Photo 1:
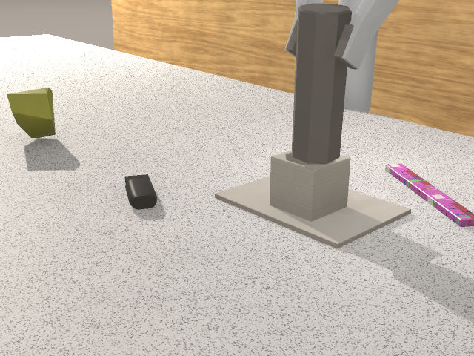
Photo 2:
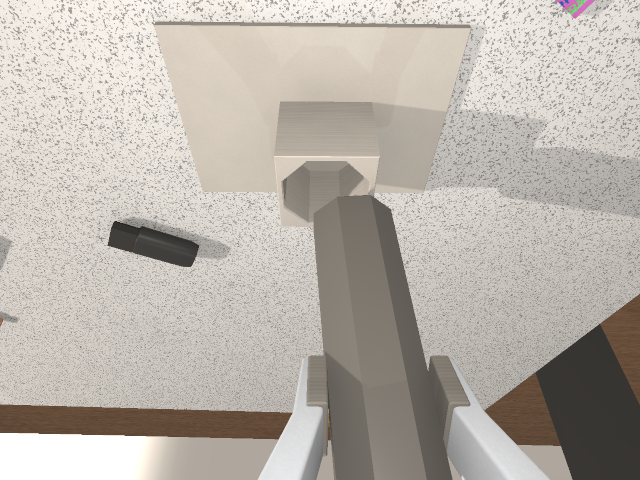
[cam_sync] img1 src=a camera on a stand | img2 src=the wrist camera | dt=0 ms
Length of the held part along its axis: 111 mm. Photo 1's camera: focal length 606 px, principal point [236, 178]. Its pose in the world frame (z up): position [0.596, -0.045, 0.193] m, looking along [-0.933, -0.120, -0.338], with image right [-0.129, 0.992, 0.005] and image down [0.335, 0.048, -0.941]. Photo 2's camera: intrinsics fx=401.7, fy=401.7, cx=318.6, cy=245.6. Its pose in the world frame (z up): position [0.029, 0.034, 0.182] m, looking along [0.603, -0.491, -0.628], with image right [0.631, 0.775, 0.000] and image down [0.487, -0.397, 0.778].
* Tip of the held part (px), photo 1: [315, 154]
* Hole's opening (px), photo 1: [310, 157]
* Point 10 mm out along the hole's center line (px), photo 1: [311, 144]
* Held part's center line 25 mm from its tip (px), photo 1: [317, 124]
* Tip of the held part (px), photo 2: [350, 219]
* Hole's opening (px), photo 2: [325, 195]
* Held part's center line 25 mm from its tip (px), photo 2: [357, 264]
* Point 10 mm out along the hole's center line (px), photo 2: [326, 211]
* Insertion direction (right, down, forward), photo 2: [0.00, -0.78, 0.63]
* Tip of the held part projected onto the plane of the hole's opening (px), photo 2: [350, 209]
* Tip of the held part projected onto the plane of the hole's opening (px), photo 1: [314, 162]
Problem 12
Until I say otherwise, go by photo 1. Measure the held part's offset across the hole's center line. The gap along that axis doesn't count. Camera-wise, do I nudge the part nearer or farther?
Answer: farther
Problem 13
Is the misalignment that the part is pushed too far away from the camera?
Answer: No
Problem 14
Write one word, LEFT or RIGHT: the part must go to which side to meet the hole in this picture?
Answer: LEFT
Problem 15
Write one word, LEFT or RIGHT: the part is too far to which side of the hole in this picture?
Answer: RIGHT
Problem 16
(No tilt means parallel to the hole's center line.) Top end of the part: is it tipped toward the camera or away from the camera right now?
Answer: toward
